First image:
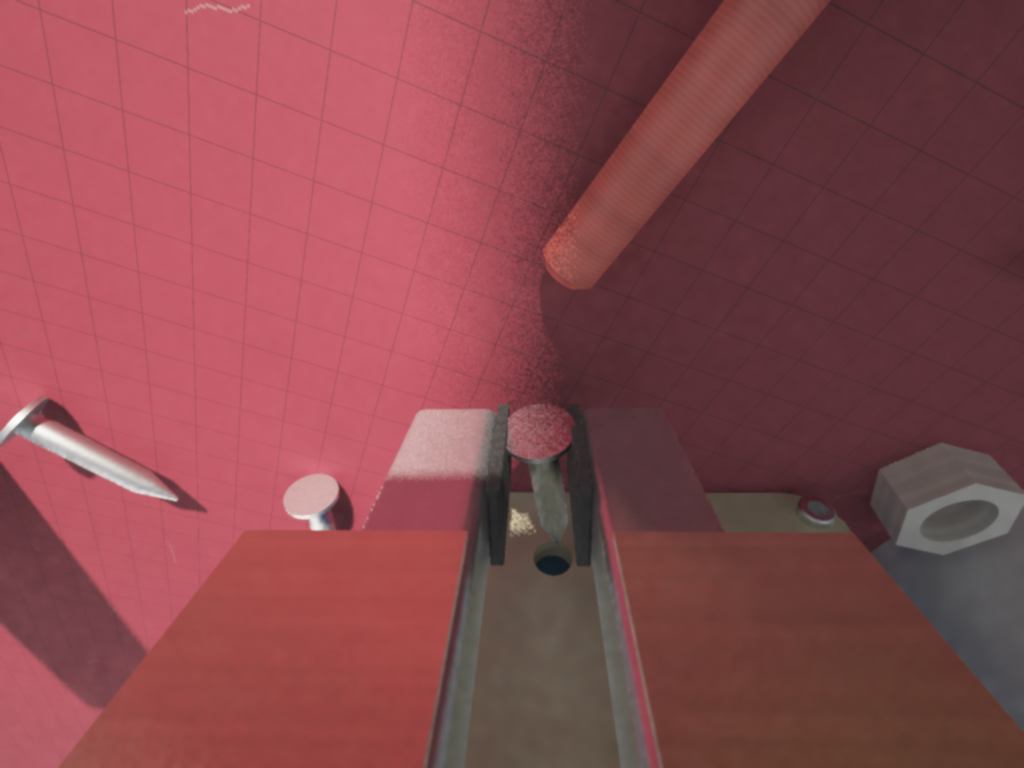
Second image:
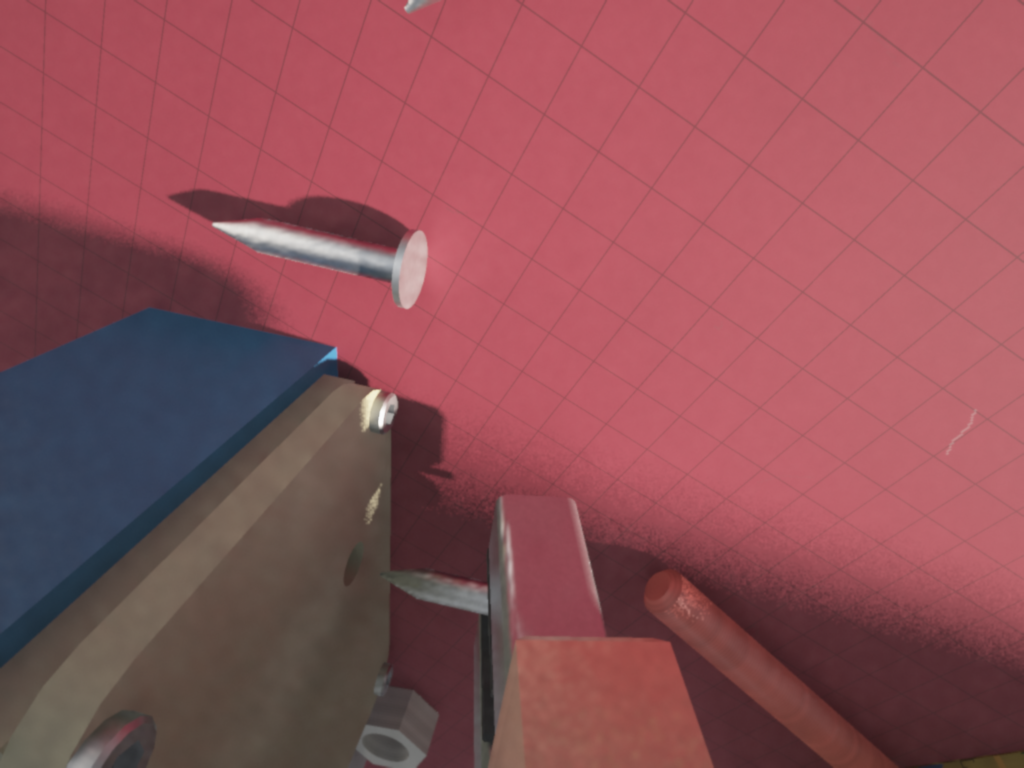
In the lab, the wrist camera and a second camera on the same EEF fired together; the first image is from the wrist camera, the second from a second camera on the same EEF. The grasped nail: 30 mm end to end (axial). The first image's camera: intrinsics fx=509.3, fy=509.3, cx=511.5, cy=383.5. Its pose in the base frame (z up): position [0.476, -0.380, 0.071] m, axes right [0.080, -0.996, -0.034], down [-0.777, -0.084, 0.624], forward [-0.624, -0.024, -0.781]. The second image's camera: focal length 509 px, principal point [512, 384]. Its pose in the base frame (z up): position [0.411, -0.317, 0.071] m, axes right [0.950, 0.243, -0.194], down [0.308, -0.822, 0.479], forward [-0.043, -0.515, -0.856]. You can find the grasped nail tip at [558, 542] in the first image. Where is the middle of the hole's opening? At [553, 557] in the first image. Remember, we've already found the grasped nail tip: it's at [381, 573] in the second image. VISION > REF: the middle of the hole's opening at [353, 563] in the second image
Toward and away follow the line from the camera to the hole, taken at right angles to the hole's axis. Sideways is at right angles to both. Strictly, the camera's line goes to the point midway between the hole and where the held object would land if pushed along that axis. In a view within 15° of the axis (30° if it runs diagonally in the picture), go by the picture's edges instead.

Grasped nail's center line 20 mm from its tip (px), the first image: [545, 473]
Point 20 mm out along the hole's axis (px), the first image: [554, 488]
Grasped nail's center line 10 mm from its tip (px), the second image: [436, 586]
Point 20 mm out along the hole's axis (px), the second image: [467, 593]
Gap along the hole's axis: 4.8 mm
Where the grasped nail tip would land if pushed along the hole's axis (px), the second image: [354, 567]
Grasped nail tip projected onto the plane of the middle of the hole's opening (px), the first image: [557, 557]
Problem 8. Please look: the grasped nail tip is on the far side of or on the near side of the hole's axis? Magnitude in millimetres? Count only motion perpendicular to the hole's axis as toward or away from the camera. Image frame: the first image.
0.1 mm to the far side
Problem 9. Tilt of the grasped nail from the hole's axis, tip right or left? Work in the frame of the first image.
Right
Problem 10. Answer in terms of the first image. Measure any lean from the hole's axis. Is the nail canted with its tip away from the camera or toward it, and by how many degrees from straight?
Tip away from the camera, 3°
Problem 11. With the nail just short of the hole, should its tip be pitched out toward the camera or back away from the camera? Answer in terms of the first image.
Out toward the camera
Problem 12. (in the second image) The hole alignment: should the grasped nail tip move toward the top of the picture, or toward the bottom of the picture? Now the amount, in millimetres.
0.5 mm up
